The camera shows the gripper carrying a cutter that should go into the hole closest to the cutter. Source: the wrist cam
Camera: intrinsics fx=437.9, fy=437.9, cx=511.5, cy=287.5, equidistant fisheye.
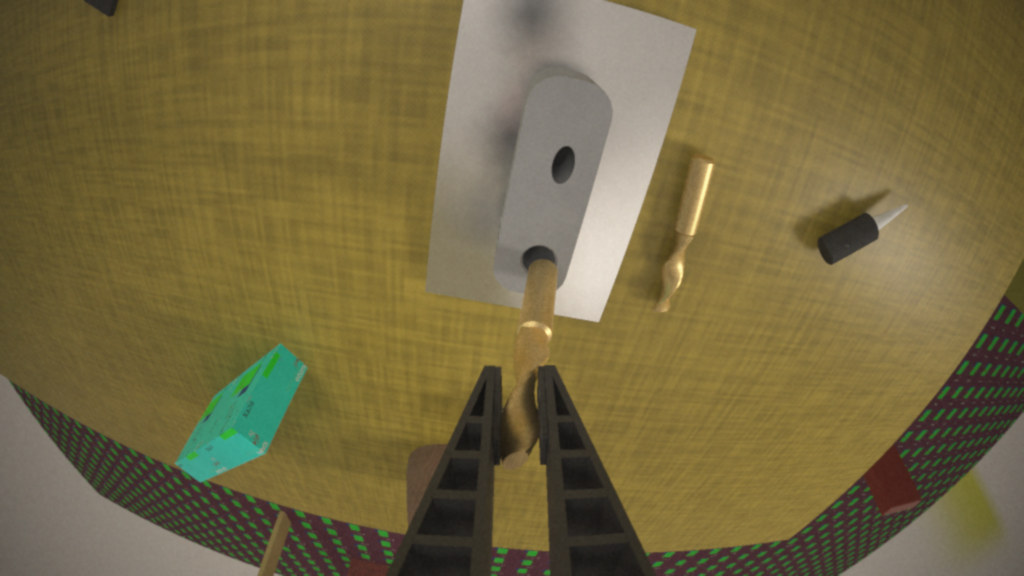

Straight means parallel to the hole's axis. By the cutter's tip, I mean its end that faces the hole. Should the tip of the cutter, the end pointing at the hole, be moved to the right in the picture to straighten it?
No

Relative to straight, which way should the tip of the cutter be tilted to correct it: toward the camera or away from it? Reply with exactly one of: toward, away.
away

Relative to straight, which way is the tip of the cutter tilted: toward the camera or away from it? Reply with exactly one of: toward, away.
toward

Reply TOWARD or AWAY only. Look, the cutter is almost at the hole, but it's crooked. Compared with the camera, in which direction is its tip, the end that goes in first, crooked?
TOWARD

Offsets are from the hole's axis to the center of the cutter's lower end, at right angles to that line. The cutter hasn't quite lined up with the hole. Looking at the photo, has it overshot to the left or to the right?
It has overshot to the right.

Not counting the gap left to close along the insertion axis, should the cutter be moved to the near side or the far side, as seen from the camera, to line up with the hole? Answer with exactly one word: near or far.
near

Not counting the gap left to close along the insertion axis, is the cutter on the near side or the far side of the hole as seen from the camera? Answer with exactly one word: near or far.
far
